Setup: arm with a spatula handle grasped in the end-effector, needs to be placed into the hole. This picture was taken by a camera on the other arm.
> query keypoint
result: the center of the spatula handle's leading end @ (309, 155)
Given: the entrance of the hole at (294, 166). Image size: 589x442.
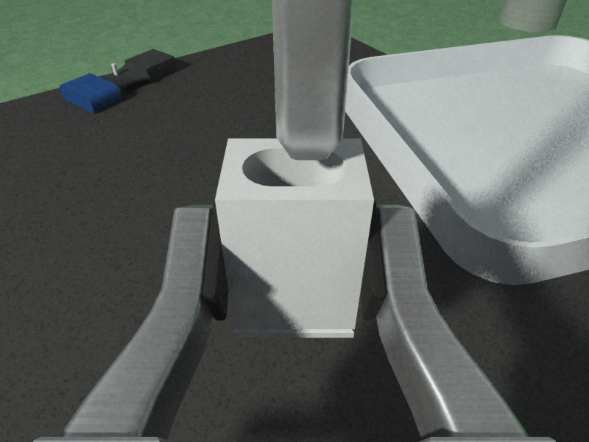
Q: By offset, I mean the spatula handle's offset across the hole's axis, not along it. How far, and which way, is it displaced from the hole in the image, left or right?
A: 3 mm right
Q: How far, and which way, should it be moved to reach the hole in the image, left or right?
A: 3 mm left
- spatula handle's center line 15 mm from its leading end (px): (311, 74)
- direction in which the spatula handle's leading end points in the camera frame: [0.00, 0.75, 0.66]
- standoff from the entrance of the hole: 2 mm
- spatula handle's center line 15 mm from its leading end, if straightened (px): (311, 74)
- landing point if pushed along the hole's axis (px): (308, 166)
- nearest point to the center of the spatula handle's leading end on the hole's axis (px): (294, 155)
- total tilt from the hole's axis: 0°
